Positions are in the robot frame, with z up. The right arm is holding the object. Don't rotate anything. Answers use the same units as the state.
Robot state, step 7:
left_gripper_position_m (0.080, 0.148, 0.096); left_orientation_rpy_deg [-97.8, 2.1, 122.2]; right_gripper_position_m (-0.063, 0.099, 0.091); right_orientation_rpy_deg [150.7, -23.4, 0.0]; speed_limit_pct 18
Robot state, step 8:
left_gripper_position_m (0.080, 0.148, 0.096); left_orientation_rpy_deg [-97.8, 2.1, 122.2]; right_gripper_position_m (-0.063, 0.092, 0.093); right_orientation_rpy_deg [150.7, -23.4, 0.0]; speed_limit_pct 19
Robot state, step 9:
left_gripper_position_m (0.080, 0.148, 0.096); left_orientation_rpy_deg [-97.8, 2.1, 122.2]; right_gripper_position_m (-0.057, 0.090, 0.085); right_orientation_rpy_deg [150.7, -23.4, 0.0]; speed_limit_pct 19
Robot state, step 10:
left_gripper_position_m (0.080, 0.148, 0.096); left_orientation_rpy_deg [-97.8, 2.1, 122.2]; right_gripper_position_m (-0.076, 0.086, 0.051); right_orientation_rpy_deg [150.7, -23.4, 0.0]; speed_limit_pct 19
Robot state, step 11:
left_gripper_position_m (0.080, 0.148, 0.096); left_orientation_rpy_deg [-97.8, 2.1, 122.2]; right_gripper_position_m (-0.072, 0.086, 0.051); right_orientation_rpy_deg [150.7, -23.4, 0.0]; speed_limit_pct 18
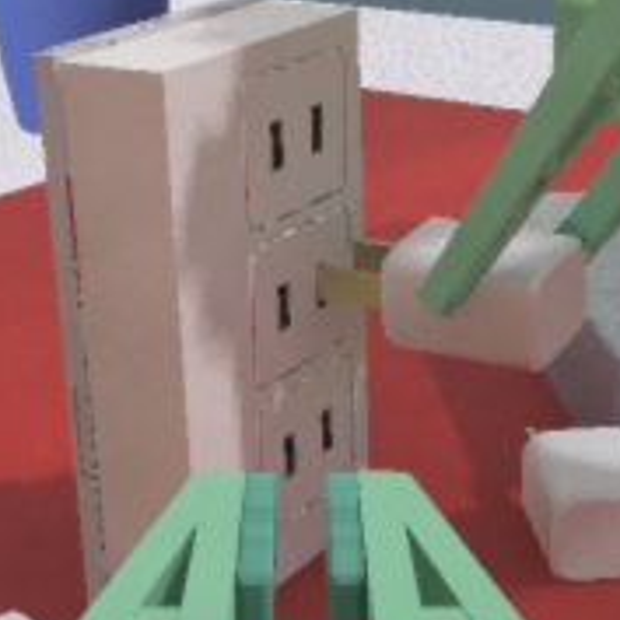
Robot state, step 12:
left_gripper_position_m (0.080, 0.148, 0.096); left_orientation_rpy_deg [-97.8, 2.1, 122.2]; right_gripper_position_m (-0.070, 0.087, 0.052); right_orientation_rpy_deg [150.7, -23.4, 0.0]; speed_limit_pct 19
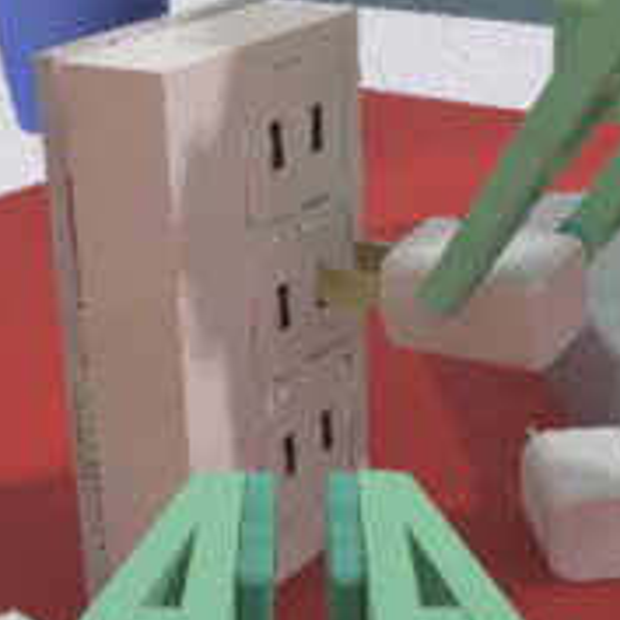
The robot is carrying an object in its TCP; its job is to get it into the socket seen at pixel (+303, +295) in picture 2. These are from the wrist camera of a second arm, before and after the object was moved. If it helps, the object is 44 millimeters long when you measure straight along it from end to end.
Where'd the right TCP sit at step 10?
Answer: (-0.076, 0.086, 0.051)
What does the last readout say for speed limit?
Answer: 19%
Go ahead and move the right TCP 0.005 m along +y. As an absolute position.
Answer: (-0.070, 0.092, 0.052)
